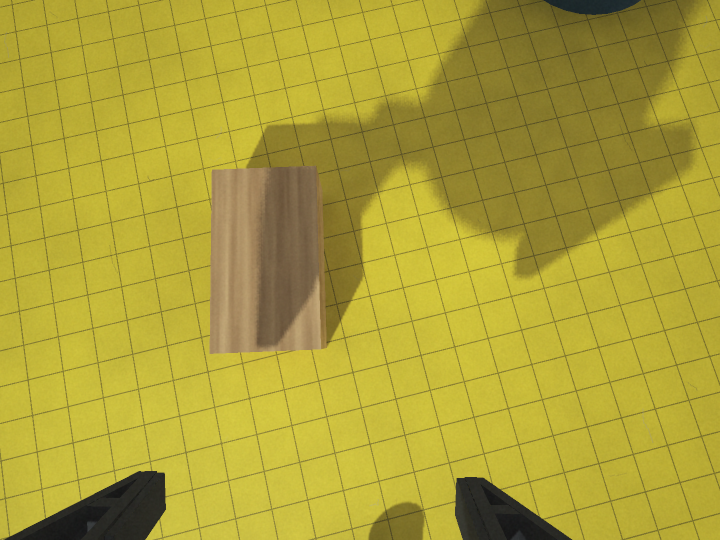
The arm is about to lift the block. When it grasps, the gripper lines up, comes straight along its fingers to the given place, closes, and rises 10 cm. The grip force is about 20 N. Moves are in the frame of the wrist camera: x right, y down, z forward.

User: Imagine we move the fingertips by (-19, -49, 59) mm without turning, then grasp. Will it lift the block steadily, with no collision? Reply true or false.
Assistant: true
